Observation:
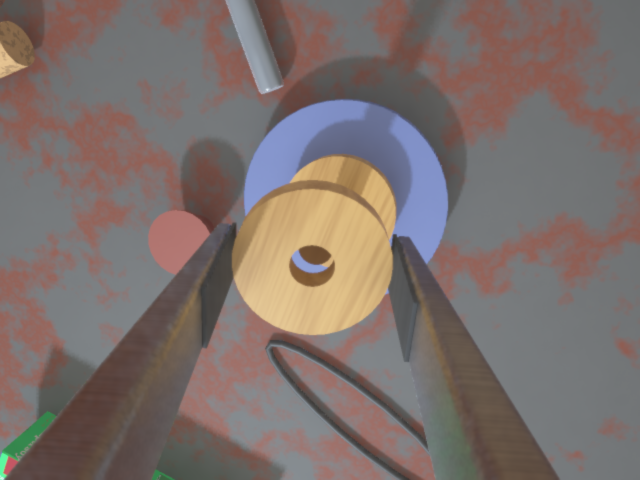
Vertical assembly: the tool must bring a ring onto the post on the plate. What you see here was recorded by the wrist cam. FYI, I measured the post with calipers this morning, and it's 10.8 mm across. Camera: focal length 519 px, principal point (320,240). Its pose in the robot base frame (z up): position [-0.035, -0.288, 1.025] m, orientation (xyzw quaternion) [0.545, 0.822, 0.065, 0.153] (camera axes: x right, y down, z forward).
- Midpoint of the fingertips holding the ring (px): (313,252)
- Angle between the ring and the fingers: 0°
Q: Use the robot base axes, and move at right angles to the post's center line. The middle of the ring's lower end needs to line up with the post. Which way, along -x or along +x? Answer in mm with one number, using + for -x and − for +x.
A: -0.4
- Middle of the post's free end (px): (315,248)
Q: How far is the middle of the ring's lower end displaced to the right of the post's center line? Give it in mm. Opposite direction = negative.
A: 0.4
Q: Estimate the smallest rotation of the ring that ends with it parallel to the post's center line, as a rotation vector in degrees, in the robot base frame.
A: [11, -3, 0]
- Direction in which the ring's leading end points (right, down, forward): [0.02, -0.38, 0.92]
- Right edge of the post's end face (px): (333,249)
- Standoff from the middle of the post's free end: 5.8 mm
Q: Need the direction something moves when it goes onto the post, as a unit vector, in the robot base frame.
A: [0.00, 0.00, -1.00]
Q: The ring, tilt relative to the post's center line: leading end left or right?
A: Left
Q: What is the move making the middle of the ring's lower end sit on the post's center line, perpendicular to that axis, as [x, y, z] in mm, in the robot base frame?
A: [0.4, -0.3, 0.0]
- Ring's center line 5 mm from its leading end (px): (312,260)
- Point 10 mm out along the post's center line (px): (308,258)
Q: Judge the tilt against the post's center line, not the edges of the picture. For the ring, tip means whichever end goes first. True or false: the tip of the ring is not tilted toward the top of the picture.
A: False
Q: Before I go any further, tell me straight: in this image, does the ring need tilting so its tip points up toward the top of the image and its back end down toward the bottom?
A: No
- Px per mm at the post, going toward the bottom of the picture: 3.1
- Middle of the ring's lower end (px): (313,253)
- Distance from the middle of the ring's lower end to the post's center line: 0.5 mm
